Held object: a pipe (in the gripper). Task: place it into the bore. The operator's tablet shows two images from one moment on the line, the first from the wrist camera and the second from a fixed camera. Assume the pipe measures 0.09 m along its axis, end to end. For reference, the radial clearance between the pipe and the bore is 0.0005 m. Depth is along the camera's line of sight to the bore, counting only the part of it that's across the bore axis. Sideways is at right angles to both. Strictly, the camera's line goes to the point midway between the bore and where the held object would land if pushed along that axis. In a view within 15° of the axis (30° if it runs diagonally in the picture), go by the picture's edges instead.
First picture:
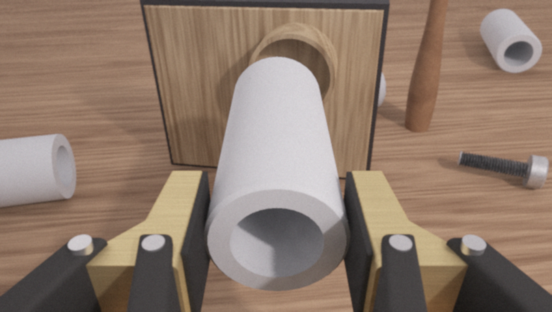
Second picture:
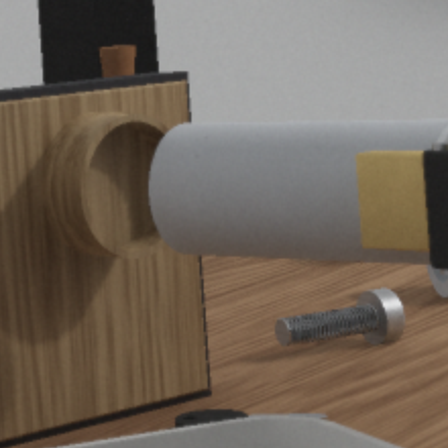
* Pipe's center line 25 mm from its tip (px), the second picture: (260,189)
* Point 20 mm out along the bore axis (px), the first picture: (283,94)
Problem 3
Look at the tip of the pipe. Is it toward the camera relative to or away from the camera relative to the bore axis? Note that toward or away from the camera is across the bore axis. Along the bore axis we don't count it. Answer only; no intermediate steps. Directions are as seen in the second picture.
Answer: Toward
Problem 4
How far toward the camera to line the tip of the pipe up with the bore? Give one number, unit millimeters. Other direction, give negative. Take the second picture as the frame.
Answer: -2.1
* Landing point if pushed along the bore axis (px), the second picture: (130,185)
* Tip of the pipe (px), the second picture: (189,188)
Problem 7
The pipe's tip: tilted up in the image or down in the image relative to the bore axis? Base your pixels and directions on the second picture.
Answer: Down
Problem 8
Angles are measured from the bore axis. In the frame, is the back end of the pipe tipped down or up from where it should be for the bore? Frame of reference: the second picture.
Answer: up
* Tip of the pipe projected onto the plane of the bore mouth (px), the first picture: (286,76)
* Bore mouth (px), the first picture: (290,77)
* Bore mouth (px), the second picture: (135,185)
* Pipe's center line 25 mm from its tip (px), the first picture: (277,125)
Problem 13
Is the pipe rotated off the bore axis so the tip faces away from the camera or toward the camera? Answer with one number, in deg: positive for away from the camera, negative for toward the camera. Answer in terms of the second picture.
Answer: -10
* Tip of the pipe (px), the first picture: (277,98)
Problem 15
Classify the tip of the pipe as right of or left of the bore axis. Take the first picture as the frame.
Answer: Left
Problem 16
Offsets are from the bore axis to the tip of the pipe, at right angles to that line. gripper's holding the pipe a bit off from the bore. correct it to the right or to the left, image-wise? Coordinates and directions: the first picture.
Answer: to the right
